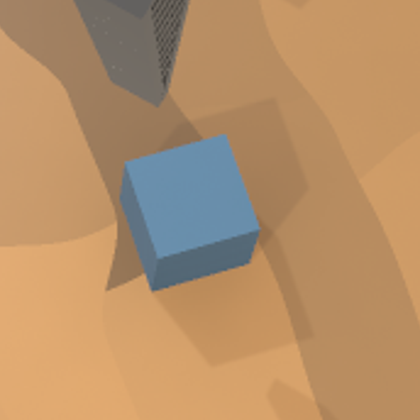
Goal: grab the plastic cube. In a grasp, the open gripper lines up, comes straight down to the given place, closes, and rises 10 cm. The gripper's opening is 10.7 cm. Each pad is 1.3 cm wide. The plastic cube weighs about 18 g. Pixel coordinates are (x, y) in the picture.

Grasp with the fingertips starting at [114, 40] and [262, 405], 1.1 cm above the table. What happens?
It's held firmly, and lifts cleanly.
